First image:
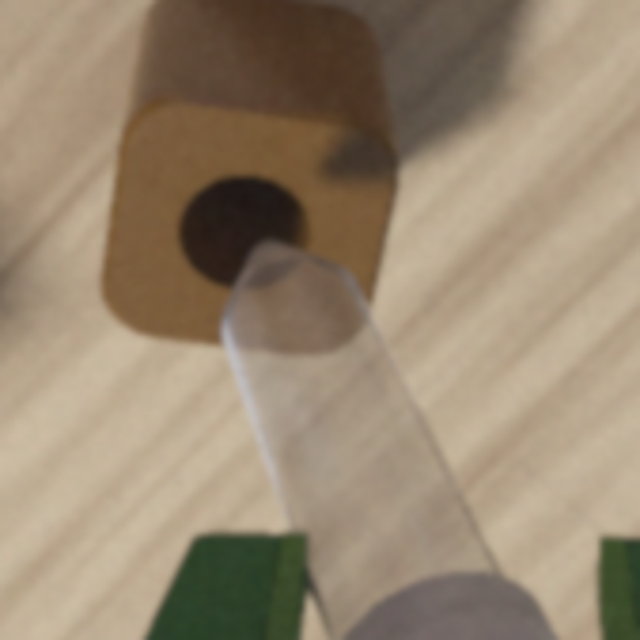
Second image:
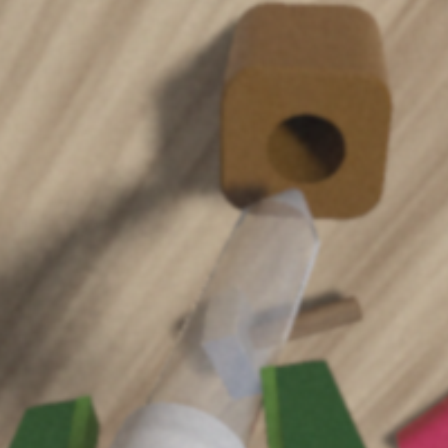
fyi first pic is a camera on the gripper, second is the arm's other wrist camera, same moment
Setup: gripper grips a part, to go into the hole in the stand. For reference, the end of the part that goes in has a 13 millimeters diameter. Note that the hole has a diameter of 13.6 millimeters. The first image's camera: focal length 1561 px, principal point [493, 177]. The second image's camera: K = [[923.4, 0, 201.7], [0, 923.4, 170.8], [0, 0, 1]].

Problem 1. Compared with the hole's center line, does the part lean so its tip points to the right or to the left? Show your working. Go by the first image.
Tip at [267, 256]
50 mm back along its center line: [414, 605]
If it were straight, that would be at [269, 621]
The difference has a component of 145.5 px to the right
At about 14.54 px/mm, that's 145.5 / 14.54 = 10.0 mm
Its back end leans asin(10.0 / 50) = 12° that way, so its tip points to the left
Answer: left
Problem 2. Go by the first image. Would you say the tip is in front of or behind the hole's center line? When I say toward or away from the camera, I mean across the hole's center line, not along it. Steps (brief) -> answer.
The first image: tip at [267, 256], hole at [244, 233]
The second image: tip at [293, 197], hole at [306, 149]
Let g be the gap along the axis, d the offset away from the first image's camera, and s the offset to the right in the first image
s ≈ 2.3 mm
In the first image it looks 2.2 mm out along the axis: 0.48 g + 0.88 d - 0.01 s = 2.2
In the second image it looks 7.8 mm out along the axis: 0.47 g - 0.88 d + 0.1 s = 7.8
Solving: g = 10.3 mm, d = -3.1 mm
Answer: in front
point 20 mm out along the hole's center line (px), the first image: [242, 339]
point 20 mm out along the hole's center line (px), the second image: [305, 211]
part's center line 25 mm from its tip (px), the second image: [254, 290]
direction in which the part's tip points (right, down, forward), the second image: [0.30, -0.49, 0.82]
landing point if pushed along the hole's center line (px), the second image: [294, 166]
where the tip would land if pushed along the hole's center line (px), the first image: [267, 206]
